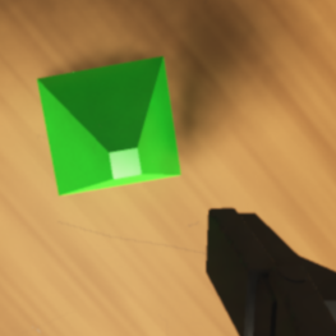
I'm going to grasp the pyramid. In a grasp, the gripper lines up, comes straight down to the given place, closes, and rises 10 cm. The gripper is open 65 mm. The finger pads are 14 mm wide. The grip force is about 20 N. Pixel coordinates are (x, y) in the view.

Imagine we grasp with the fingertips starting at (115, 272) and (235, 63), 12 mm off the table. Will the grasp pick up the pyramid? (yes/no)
no
